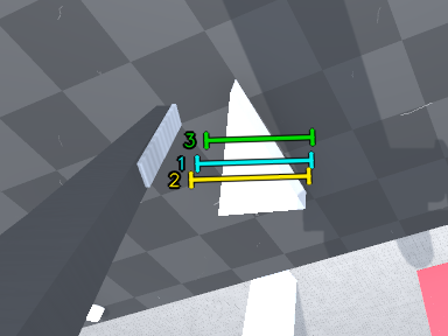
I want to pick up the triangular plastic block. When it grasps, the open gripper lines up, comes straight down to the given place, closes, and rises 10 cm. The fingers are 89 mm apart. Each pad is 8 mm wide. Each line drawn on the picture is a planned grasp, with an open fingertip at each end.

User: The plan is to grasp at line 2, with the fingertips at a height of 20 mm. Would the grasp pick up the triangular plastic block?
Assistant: No
